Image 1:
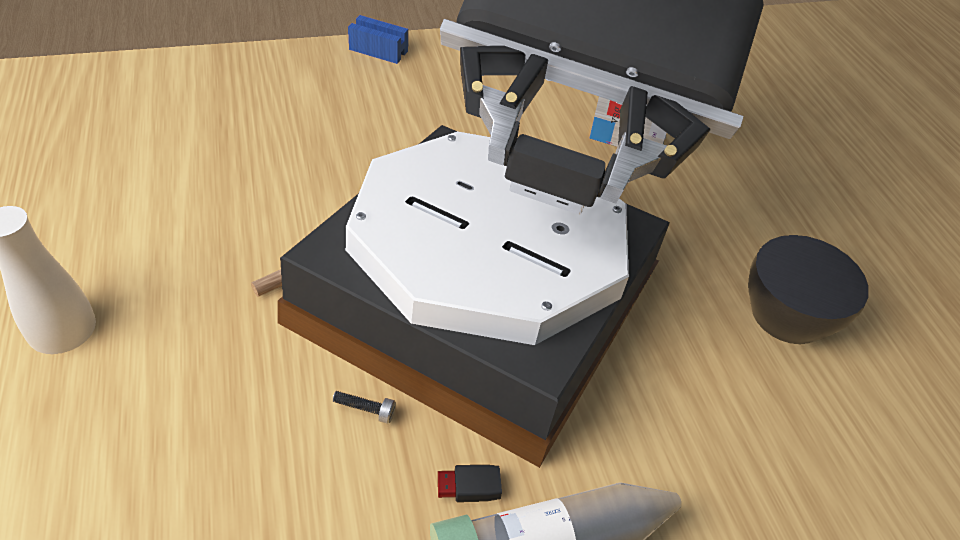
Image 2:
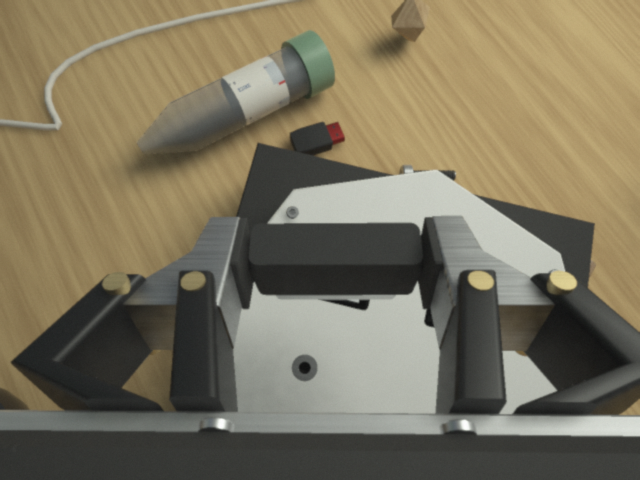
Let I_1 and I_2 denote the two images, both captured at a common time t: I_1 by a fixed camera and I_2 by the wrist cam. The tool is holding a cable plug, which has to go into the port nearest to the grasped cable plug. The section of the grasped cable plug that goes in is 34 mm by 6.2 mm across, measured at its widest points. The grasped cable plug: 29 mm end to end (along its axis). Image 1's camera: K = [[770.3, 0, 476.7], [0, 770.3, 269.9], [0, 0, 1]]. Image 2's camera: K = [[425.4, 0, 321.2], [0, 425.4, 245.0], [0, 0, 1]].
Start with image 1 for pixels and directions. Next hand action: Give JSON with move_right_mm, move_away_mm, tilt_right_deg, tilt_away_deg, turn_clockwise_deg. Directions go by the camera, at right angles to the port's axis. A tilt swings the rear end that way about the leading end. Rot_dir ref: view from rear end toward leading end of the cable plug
{"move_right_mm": 1.9, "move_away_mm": -2.9, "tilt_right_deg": -3, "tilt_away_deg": 15, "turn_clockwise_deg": 13}
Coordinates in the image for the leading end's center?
x=546, y=198
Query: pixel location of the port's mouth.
x=536, y=258
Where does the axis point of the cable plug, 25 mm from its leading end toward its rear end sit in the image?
x=557, y=162
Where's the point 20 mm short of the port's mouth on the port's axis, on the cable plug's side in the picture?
x=543, y=226
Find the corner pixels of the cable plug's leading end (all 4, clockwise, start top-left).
x=512, y=181, x=584, y=205, x=580, y=215, x=508, y=191
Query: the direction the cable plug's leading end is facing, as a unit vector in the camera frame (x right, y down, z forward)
[-0.12, 0.52, 0.85]
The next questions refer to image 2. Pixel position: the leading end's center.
x=335, y=289
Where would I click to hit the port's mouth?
x=323, y=290
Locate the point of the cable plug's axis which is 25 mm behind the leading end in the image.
x=335, y=251
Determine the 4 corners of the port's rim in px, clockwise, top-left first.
x=279, y=270, x=371, y=292, x=367, y=311, x=274, y=289
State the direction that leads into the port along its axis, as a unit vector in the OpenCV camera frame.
[-0.04, 0.20, 0.98]
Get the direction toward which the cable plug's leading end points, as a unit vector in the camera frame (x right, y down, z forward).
[0.03, 0.44, 0.90]
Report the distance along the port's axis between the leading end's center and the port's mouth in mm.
34 mm
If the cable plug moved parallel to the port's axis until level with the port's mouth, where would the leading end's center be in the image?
x=328, y=298
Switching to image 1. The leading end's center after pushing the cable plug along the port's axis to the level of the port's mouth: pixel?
x=533, y=253
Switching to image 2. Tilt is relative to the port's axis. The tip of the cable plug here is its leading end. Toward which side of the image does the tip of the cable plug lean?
Right
